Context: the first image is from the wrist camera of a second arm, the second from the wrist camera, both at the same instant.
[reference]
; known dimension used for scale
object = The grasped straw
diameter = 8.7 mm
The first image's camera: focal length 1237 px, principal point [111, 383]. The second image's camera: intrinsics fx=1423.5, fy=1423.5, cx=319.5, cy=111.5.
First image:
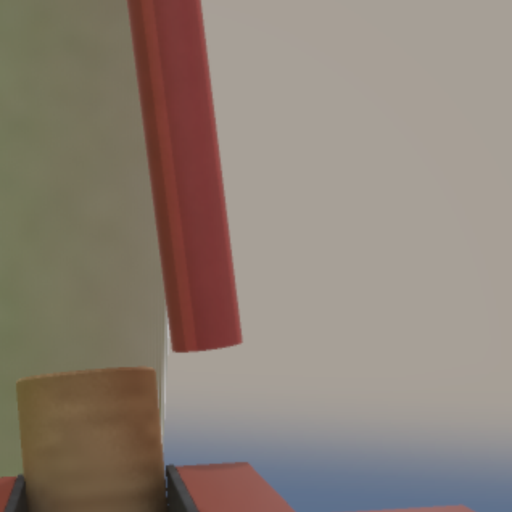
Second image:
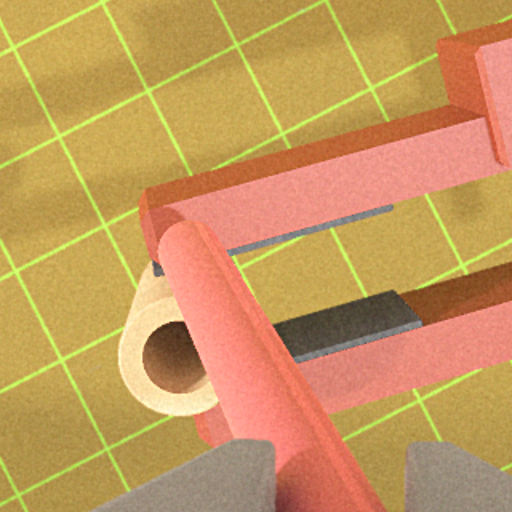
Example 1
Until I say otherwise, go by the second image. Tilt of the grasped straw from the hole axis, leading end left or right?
Left
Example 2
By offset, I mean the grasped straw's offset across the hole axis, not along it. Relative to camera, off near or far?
Near
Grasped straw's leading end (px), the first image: [207, 346]
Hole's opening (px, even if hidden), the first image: [85, 373]
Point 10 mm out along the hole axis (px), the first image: [78, 295]
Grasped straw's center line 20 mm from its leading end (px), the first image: [186, 182]
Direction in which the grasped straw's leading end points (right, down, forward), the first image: [0.13, 0.98, 0.13]
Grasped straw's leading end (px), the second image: [189, 250]
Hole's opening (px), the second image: [180, 357]
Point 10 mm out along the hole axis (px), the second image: [176, 380]
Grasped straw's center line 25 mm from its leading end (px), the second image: [214, 300]
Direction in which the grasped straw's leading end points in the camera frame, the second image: [-0.21, -0.15, 0.97]
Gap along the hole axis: 1.7 mm
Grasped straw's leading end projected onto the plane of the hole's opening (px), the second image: [189, 247]
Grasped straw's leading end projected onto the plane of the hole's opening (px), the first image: [208, 360]
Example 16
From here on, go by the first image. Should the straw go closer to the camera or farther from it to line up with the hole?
Farther
